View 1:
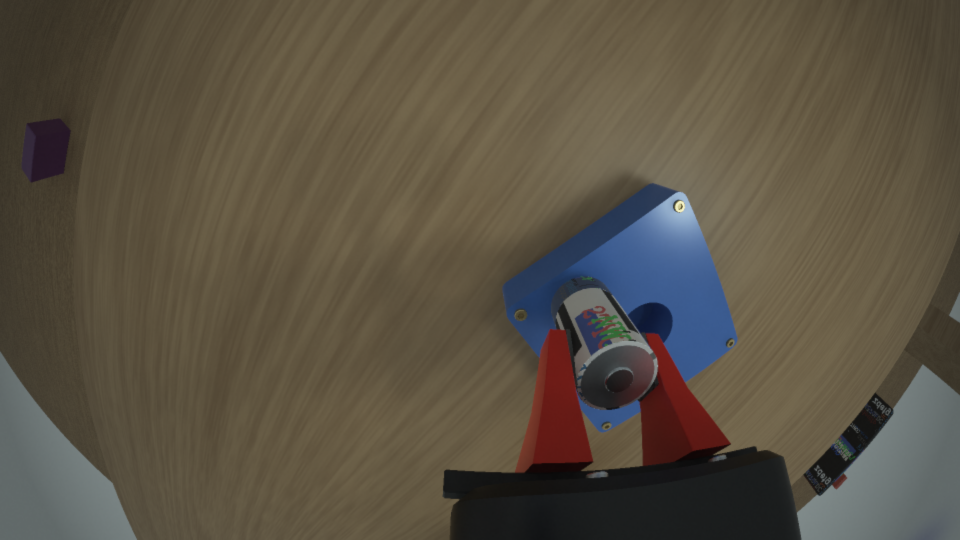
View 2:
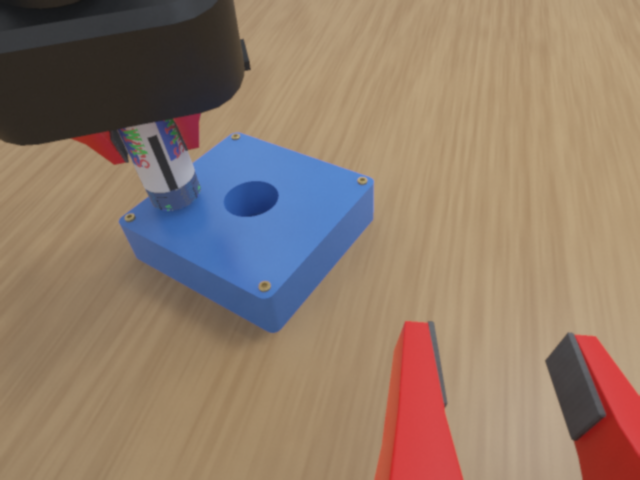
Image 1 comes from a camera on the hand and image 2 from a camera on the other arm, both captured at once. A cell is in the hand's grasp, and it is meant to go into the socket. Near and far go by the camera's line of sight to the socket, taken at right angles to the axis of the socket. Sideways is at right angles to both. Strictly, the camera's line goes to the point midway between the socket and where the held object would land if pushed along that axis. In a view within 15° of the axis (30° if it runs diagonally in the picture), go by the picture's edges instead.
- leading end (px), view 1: x=581, y=305
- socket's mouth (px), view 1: x=646, y=329
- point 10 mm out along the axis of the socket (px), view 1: x=655, y=341
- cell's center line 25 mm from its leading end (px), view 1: x=597, y=336
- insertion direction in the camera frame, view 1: [-0.02, -0.36, 0.93]
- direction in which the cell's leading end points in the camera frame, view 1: [0.02, -0.35, 0.94]
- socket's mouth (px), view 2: x=251, y=198
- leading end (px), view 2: x=176, y=194
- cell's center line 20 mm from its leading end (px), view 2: x=163, y=163
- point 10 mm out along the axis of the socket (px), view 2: x=247, y=183
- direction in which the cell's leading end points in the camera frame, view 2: [0.11, 0.70, 0.71]
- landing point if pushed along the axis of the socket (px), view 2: x=178, y=199
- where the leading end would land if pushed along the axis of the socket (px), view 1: x=579, y=301
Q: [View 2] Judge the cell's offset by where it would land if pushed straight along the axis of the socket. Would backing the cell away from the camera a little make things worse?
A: Yes
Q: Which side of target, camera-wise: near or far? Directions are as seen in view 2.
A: Far.
